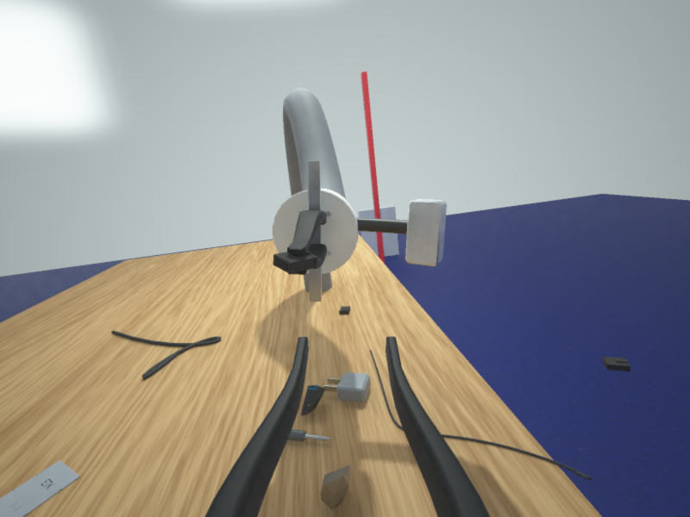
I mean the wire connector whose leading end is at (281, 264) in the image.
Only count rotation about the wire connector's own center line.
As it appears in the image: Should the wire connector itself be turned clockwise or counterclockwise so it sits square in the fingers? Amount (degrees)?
9.2° counterclockwise
